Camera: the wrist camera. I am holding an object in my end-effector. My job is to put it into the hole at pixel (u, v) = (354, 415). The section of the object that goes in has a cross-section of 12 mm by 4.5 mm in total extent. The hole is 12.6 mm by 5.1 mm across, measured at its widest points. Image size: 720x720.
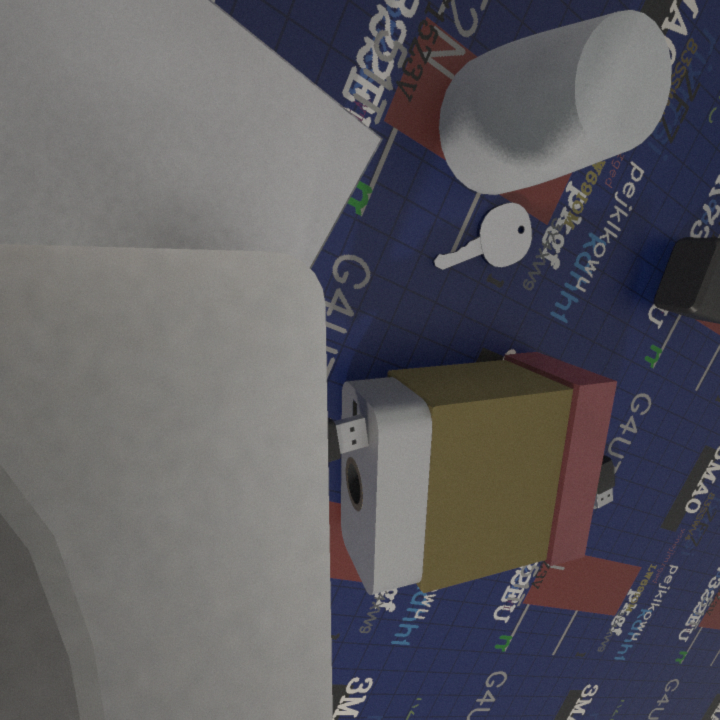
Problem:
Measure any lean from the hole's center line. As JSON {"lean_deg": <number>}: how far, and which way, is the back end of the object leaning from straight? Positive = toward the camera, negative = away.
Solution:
{"lean_deg": -3}

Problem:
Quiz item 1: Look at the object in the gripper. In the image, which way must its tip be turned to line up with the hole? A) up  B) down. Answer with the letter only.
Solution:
B

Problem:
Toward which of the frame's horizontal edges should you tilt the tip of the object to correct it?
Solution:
Toward the bottom edge

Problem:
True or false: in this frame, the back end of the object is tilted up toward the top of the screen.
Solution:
False

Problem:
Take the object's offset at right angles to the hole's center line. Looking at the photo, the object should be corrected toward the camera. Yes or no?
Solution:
No

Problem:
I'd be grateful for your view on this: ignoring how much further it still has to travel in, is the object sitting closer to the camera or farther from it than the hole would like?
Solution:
closer

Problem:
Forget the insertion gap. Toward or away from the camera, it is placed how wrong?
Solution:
Too much toward the camera

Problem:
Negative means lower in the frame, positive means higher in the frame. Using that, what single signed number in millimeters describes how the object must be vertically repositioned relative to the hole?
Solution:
+6.1 mm

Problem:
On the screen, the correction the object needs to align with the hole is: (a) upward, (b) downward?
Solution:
(a) upward

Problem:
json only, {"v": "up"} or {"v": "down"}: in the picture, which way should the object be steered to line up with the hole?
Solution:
{"v": "up"}
